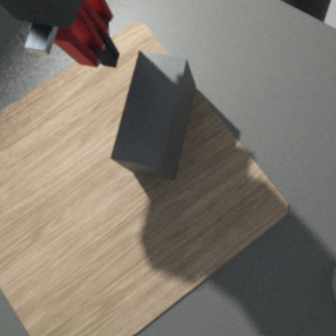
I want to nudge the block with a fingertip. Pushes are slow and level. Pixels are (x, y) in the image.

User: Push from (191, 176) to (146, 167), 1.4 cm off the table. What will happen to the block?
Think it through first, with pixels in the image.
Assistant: In the image, it goes mostly left.
The center of mass is at (158, 119). Projected to the push's height, it's at (162, 124).
The push's line passes below the center of mass.
Pushing left, below the center of mass, turns it clockwise.
Answer: It slides, and turns clockwise by about 35° (seen from above).
